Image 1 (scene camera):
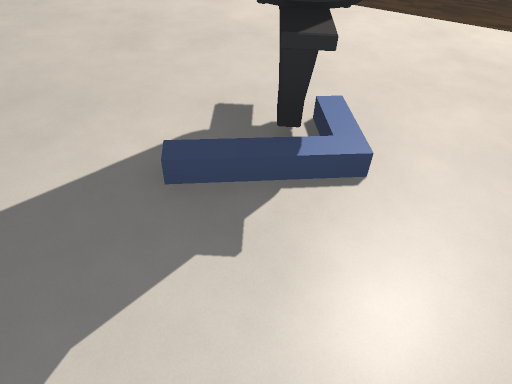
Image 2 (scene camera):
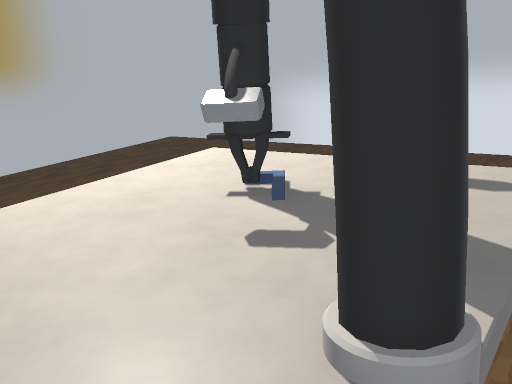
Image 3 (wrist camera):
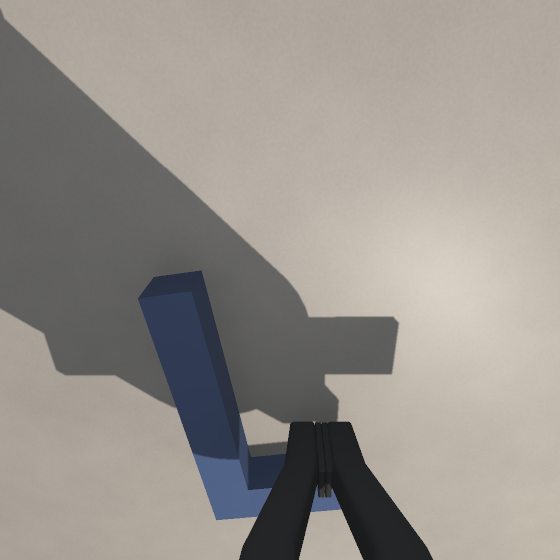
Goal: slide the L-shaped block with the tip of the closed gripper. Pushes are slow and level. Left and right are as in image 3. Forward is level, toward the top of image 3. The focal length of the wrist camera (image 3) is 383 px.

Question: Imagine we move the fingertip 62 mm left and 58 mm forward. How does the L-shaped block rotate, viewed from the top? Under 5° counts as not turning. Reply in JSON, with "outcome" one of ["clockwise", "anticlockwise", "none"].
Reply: {"outcome": "anticlockwise"}

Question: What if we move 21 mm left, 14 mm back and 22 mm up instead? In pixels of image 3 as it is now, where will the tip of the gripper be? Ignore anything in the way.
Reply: (258, 520)
